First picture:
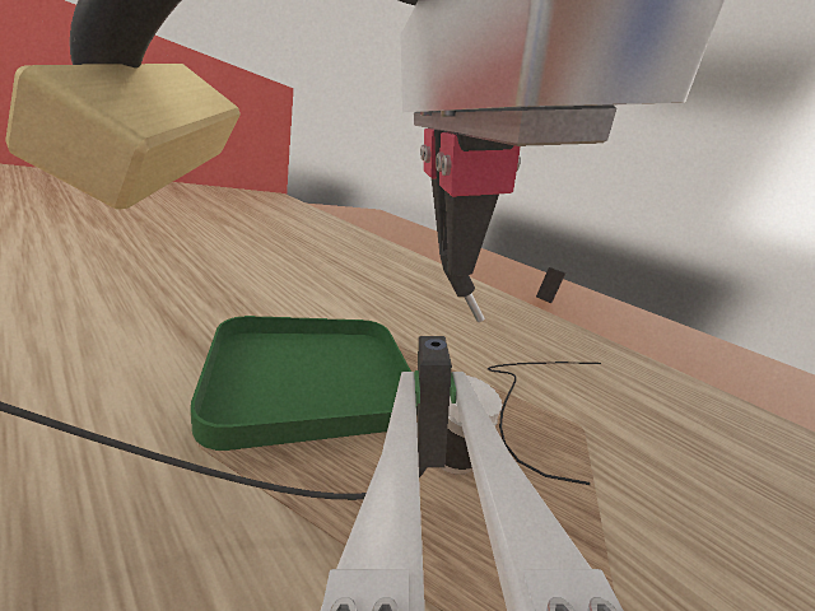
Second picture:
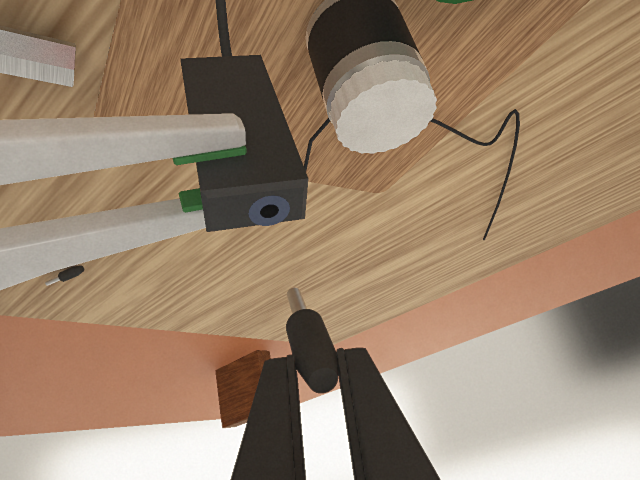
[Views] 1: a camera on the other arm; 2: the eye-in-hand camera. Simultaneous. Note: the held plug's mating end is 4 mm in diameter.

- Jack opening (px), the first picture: [435, 344]
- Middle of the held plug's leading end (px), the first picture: [480, 320]
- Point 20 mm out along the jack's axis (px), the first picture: [437, 306]
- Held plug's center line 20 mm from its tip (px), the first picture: [464, 288]
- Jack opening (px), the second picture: [269, 211]
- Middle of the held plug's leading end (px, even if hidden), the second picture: [293, 293]
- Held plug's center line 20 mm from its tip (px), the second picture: [306, 330]
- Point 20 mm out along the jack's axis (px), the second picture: [287, 273]
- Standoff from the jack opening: 11 mm
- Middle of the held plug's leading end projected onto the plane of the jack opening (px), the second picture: [285, 264]
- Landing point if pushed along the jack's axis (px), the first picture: [479, 339]

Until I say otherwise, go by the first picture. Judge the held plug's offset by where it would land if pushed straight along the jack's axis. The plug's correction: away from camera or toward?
Toward the camera.

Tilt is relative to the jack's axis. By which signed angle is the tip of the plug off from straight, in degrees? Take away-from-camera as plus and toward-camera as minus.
+10.7°

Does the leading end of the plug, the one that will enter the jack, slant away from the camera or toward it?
away

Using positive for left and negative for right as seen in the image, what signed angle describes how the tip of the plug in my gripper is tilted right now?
-27.6°

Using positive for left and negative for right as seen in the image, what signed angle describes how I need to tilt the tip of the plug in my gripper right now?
27.6°

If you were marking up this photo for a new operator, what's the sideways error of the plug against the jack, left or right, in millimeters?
Right, 21 mm
